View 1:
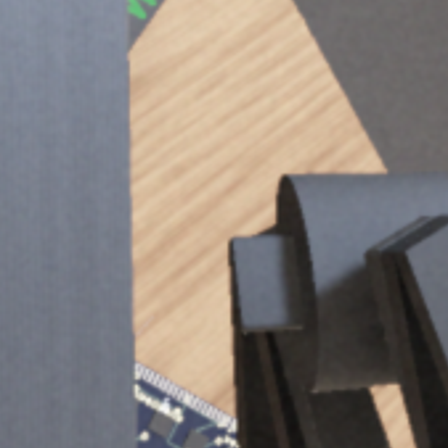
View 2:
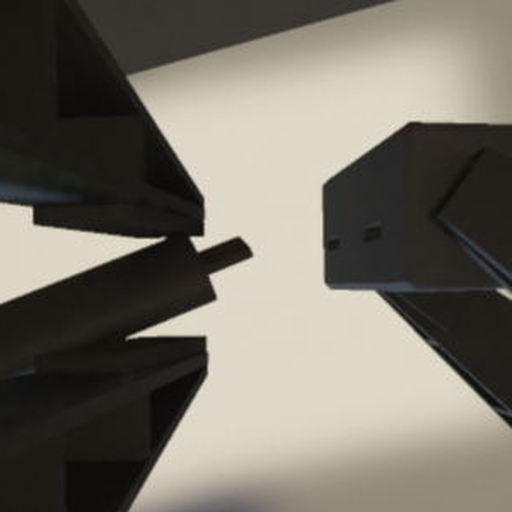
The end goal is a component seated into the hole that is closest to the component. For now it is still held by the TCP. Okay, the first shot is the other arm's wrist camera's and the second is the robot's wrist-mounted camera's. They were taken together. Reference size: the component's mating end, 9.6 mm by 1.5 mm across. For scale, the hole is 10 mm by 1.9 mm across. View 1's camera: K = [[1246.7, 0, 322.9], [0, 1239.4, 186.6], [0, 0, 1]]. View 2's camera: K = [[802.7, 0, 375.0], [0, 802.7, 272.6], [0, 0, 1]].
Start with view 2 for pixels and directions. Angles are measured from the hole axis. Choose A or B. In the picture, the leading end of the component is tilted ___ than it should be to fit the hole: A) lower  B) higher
B
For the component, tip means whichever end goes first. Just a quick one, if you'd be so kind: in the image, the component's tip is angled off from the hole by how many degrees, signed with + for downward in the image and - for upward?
-21°
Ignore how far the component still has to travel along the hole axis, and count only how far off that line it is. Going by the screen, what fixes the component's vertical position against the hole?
Bring it higher
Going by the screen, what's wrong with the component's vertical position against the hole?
It's low
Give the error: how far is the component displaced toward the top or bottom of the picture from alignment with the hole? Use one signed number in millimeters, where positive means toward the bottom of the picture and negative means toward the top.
+1.5 mm
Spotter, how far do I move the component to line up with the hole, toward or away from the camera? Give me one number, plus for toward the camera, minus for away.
+3.2 mm
